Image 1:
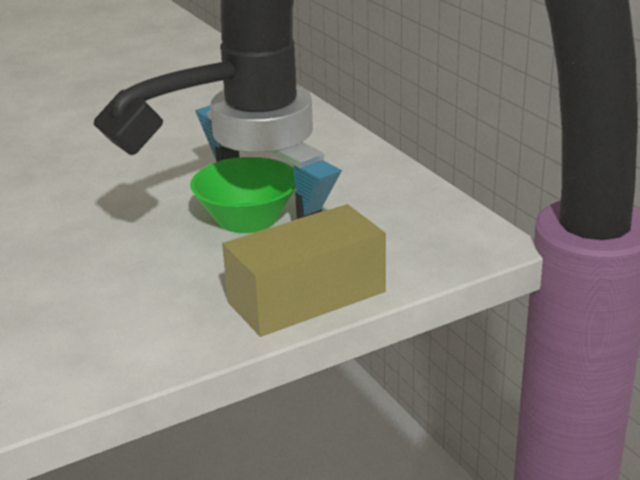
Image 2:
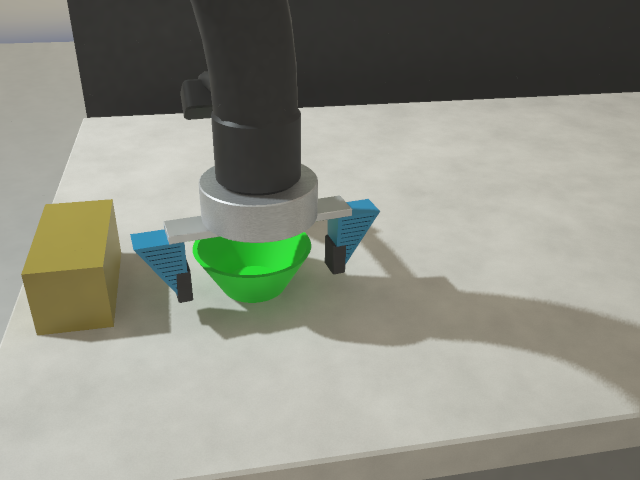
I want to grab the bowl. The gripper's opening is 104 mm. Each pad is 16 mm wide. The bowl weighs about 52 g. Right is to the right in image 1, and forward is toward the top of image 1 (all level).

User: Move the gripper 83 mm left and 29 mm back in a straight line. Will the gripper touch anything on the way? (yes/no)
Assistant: yes
